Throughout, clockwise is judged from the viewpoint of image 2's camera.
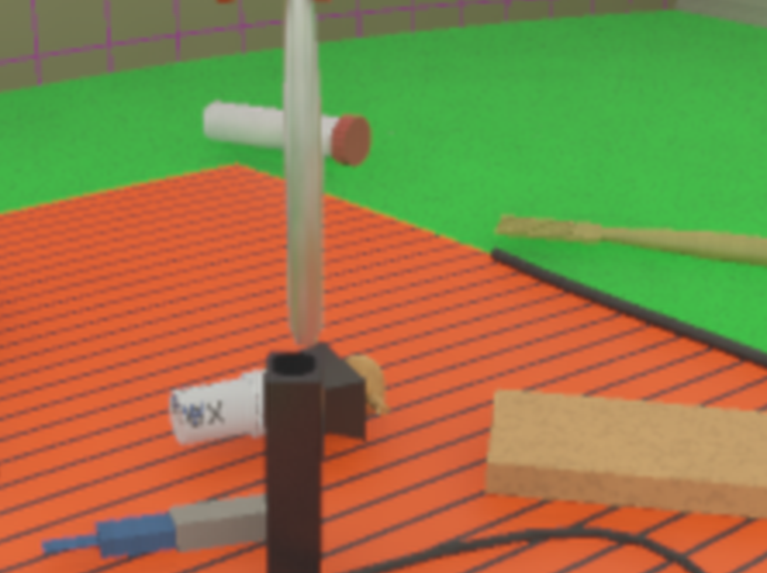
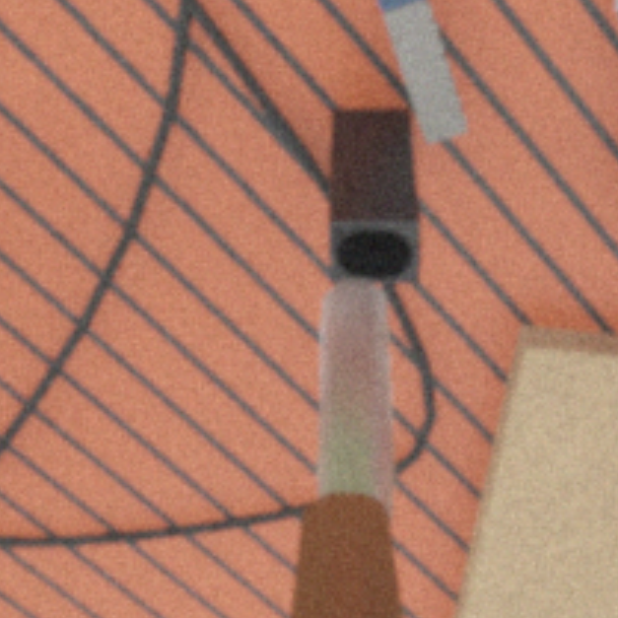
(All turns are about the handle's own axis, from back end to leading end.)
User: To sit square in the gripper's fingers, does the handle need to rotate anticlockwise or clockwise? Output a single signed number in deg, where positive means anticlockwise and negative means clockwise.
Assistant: -6
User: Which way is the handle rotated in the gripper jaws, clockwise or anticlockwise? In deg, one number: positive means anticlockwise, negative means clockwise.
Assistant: +6
